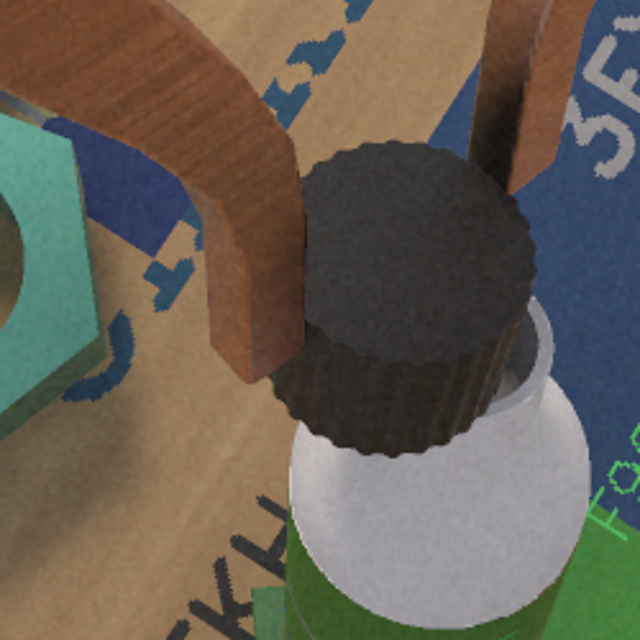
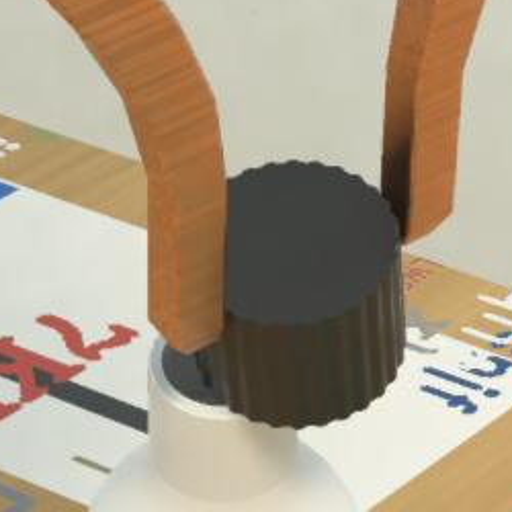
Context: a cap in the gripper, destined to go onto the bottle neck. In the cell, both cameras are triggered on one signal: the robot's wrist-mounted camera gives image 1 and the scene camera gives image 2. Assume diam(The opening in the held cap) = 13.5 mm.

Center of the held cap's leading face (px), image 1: (381, 346)
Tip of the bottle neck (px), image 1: (467, 340)
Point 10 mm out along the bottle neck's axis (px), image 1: (480, 275)
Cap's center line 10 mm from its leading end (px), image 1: (399, 273)
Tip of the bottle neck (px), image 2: (223, 359)
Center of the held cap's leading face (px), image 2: (300, 345)
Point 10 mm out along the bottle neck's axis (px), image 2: (223, 276)
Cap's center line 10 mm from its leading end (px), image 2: (293, 266)
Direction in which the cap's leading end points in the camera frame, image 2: [0.06, 0.72, 0.69]
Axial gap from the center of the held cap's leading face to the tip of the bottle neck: 1.2 mm
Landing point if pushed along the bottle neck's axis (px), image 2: (300, 355)
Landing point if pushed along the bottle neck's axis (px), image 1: (380, 353)
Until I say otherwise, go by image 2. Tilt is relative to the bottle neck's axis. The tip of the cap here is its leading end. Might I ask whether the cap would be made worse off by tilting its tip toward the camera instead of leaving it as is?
No
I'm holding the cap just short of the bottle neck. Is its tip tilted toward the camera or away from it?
Away from the camera.
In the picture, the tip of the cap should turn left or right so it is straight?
left
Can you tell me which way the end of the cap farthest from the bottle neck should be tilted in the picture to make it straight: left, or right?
Right
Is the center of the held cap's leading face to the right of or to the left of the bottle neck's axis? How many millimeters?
Right, 6.4 mm
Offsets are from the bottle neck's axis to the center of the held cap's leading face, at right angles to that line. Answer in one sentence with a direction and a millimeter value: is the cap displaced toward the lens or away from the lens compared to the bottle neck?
It is displaced 0.6 mm away from the lens.
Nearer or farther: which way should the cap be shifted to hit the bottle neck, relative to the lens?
Nearer
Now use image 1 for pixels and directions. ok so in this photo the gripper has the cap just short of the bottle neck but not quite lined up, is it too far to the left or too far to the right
too far to the left
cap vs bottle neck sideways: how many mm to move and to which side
6.0 mm, right
